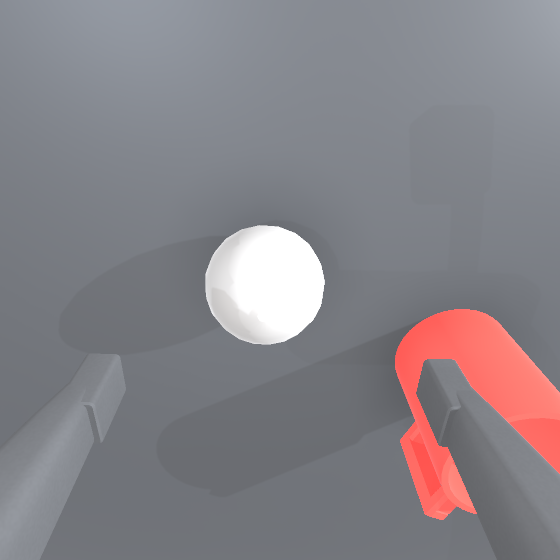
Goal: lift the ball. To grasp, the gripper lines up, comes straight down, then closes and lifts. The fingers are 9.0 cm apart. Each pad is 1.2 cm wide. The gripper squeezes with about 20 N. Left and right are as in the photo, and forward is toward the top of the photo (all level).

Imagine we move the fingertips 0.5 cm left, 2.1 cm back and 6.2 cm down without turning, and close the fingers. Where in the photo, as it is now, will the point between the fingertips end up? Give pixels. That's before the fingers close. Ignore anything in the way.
[261, 320]

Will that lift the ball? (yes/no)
no
